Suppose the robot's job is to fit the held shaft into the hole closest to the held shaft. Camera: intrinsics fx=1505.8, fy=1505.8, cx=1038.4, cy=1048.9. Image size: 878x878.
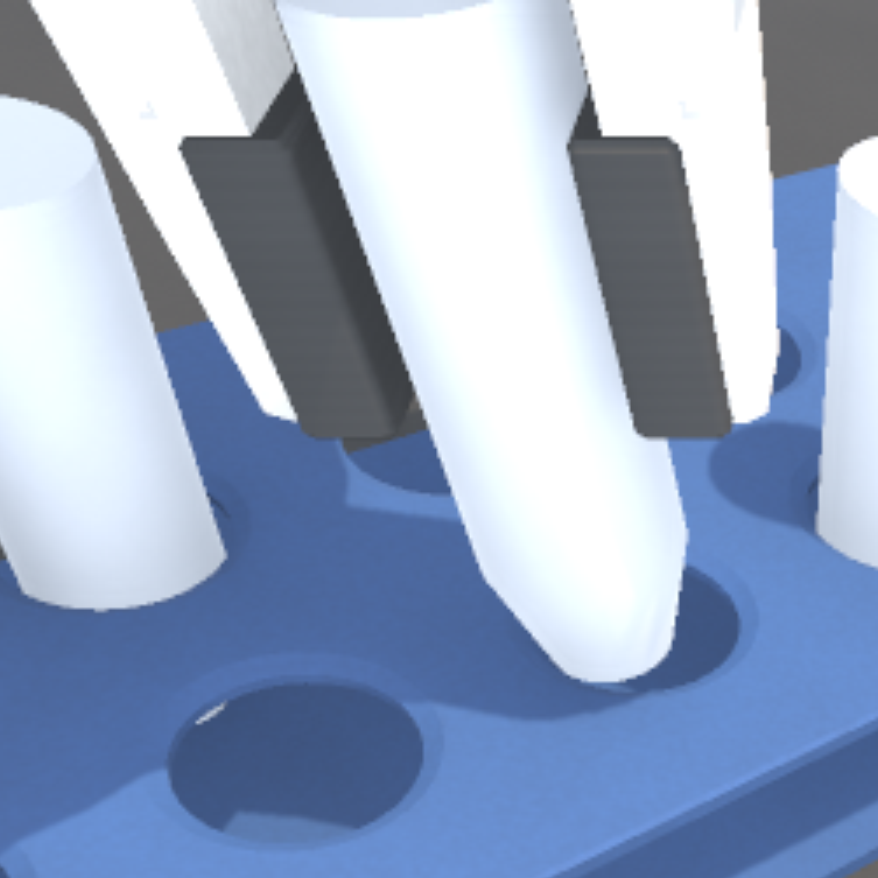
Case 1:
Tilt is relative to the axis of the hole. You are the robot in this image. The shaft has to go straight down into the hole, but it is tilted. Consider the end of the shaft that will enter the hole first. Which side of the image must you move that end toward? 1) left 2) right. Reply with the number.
1
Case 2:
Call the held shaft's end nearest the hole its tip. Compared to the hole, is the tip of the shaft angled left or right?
Right.
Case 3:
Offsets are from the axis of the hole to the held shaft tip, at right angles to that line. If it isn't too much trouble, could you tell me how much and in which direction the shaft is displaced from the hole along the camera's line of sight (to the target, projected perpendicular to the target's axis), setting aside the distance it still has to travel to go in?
7.3 mm toward the camera
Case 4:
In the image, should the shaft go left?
No
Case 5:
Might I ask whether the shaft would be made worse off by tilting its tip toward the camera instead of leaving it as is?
Yes
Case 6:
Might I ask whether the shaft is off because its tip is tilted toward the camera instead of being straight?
Yes
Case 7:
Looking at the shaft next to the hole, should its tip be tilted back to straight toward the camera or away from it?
Its tip should be tilted back away from the camera.
